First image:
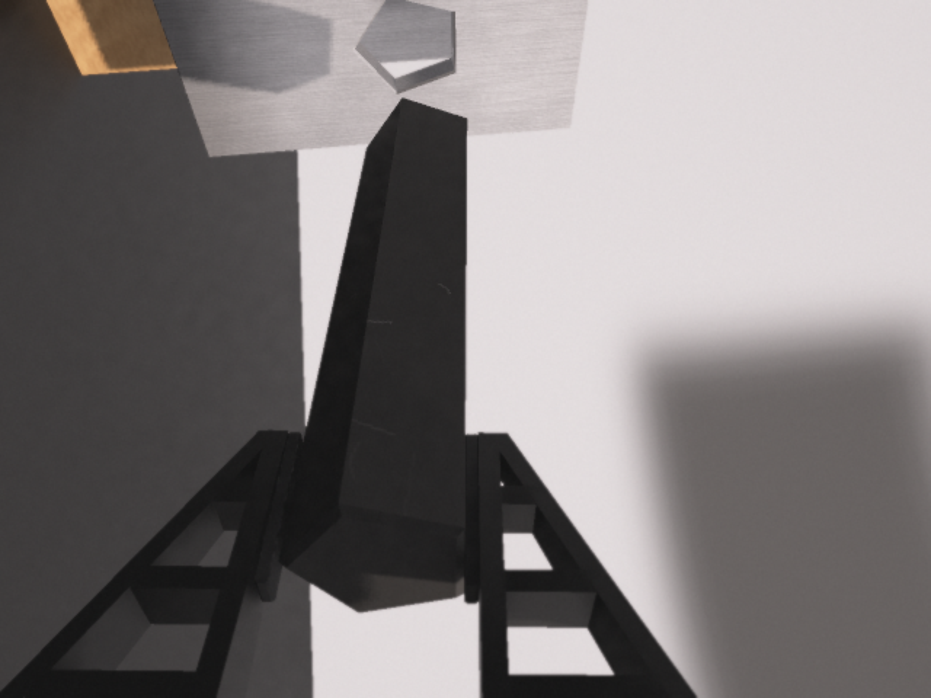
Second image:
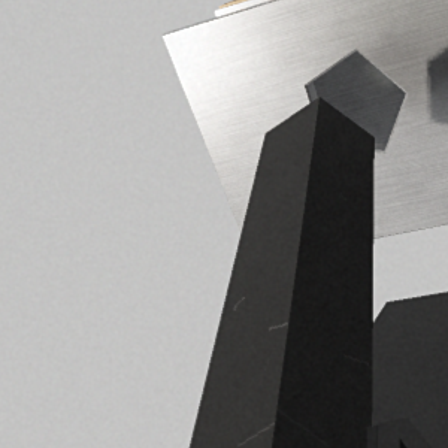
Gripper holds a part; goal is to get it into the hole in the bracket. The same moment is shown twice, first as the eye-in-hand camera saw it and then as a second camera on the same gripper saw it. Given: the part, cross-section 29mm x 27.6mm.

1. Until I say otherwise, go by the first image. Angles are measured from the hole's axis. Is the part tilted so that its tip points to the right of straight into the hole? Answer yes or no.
yes

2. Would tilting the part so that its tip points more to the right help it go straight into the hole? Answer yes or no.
no

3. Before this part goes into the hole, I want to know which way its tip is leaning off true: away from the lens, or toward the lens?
Away from the lens

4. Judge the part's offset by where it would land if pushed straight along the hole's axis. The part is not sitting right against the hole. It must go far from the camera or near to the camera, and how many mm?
Near to the camera, by 0.7 mm.
